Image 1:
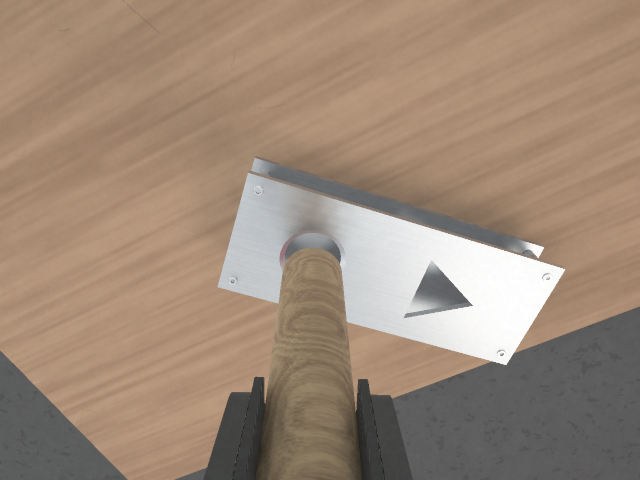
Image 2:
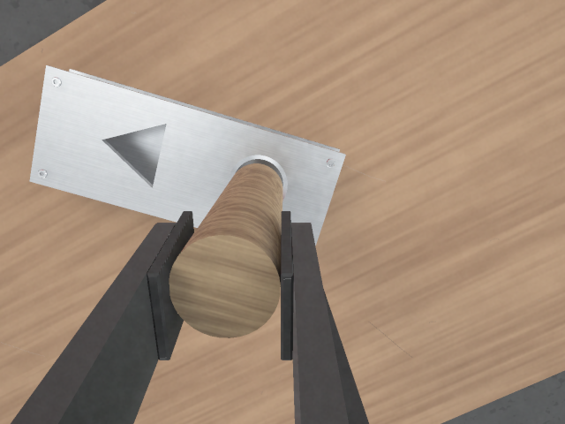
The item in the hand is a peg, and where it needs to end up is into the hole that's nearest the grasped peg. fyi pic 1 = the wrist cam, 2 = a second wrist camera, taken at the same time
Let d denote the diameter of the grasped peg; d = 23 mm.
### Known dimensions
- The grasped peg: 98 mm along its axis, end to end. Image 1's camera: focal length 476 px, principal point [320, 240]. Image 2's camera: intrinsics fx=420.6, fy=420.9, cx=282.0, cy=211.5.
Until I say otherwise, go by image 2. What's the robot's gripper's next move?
It's lined up and straight, so slide it straight in.
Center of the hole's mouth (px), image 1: [312, 260]
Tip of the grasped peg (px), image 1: [312, 274]
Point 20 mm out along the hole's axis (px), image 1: [312, 285]
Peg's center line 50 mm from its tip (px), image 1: [311, 358]
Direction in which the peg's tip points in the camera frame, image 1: [-0.01, -0.43, 0.90]
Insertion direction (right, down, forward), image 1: [0.00, -0.43, 0.90]
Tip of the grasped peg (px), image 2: [256, 190]
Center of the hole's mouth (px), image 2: [257, 184]
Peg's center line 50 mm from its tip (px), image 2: [245, 222]
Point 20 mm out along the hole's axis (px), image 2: [255, 194]
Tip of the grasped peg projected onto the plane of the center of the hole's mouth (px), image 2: [257, 184]
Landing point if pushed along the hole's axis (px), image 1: [312, 260]

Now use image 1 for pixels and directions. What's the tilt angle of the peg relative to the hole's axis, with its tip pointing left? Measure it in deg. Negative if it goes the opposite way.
0
